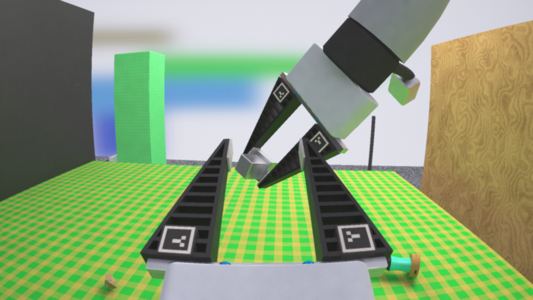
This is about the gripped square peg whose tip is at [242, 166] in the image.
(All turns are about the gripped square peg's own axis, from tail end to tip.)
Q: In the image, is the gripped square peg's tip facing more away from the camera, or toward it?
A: toward
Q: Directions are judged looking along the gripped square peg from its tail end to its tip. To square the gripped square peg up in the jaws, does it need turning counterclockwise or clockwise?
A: counterclockwise
